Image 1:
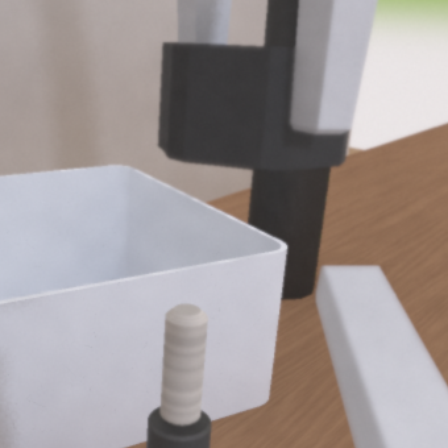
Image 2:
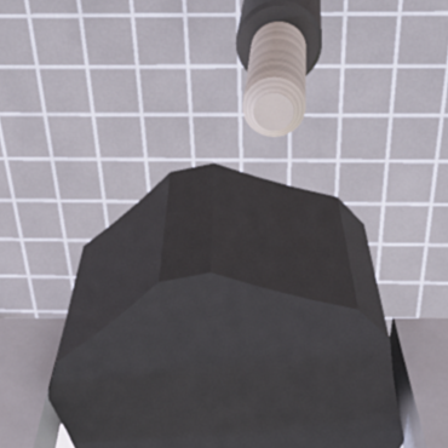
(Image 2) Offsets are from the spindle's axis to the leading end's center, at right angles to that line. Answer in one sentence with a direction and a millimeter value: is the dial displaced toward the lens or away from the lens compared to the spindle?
It is displaced 8 mm away from the lens.

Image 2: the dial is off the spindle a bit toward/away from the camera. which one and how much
away, 8 mm

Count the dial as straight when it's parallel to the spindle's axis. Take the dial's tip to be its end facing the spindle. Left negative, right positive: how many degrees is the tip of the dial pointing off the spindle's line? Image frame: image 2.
-4°

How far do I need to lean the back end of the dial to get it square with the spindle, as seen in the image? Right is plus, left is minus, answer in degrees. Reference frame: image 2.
-4°

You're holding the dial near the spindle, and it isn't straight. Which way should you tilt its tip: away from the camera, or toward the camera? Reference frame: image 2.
away

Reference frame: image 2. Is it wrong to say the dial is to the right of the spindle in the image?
Yes
